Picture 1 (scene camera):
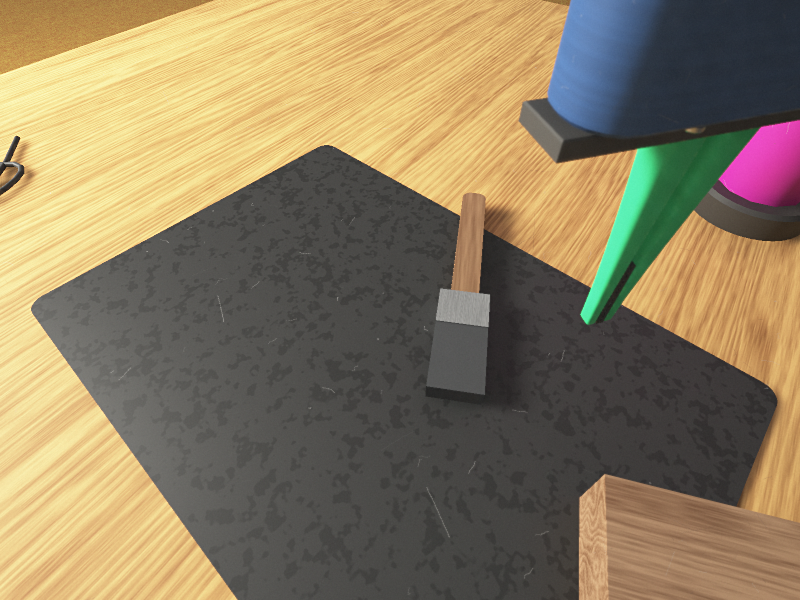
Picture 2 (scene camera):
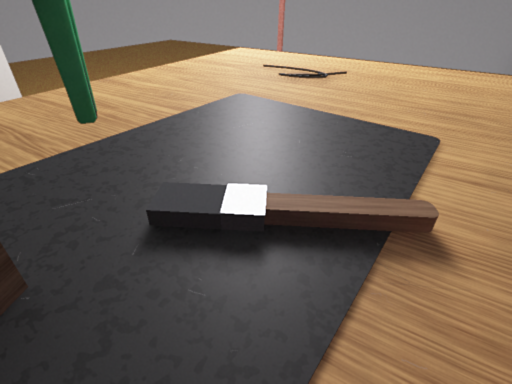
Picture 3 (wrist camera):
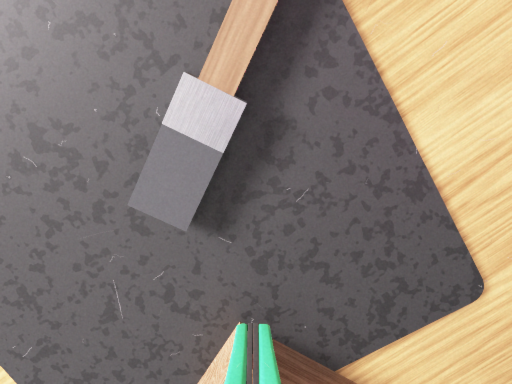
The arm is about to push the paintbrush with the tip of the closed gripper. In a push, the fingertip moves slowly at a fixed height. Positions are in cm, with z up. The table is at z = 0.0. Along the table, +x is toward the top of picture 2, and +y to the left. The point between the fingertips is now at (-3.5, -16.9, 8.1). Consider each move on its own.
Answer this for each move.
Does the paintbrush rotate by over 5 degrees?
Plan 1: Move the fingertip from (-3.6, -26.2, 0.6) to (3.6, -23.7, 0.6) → Yes
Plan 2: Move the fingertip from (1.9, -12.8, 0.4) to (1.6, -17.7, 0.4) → No
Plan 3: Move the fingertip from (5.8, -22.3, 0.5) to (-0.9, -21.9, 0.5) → Yes
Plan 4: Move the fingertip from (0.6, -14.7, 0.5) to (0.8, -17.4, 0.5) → No
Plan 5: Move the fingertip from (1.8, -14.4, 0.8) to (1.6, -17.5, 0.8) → No
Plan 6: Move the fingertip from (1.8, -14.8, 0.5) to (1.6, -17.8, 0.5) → No
